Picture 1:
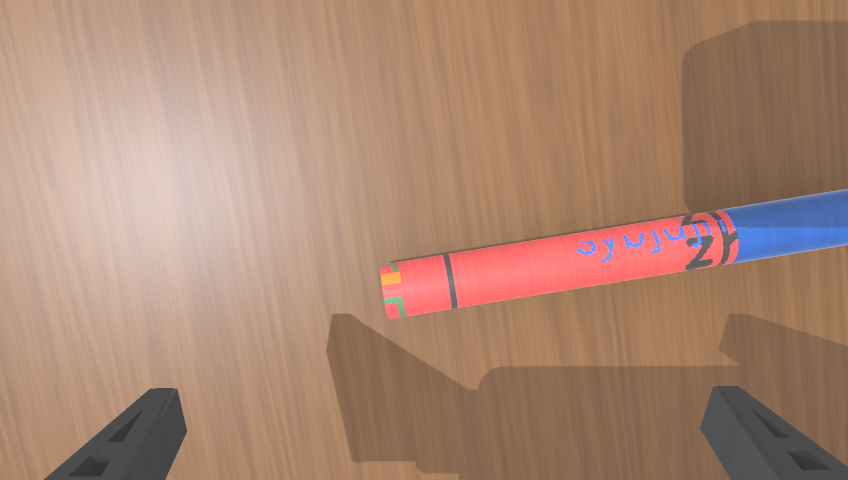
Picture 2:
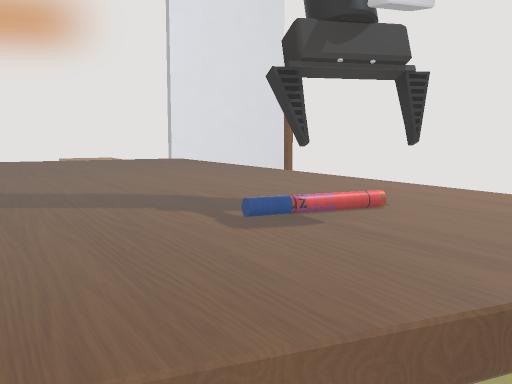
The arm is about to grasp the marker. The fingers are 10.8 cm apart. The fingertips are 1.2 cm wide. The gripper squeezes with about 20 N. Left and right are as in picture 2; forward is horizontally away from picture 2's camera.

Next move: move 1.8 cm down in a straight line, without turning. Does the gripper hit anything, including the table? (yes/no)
no
